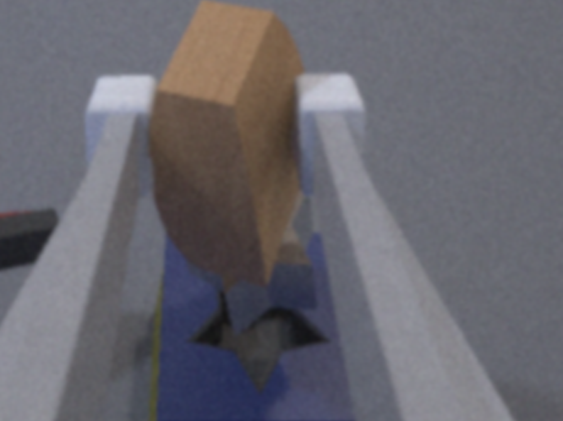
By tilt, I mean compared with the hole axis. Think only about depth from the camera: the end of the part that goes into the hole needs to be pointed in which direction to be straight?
Toward the camera
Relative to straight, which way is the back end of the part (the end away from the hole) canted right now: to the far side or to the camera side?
Camera side
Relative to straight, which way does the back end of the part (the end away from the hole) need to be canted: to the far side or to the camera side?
Far side
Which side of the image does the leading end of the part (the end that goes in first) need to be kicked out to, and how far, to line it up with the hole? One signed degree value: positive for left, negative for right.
6°
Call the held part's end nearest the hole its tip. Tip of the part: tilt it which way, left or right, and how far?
6° to the left
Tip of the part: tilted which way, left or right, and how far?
6° to the right
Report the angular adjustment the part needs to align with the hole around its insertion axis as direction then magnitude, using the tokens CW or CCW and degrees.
CCW 20
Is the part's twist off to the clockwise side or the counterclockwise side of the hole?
clockwise
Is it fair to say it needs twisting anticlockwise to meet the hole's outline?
Yes
